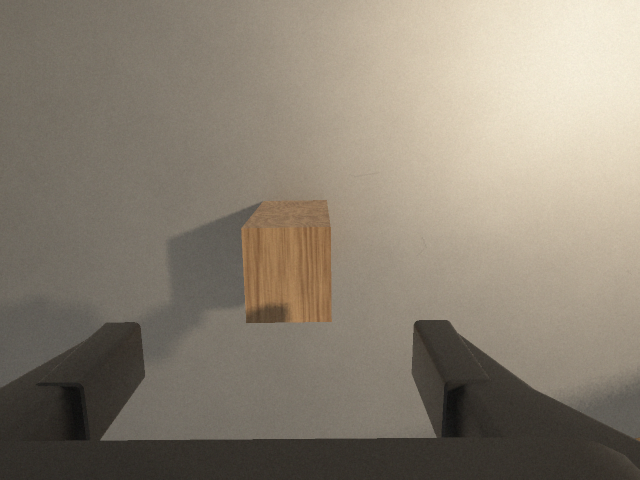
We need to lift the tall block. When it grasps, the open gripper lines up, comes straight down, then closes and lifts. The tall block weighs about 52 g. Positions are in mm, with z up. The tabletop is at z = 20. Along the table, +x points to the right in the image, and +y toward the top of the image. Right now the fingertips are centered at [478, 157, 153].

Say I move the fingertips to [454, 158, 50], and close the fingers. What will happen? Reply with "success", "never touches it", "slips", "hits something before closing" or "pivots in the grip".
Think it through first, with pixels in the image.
Open fingertips: [172, 248] and [315, 247]
Their height above the table: 30 mm
Way in: a finger hits the tall block at [331, 254].
Answer: hits something before closing
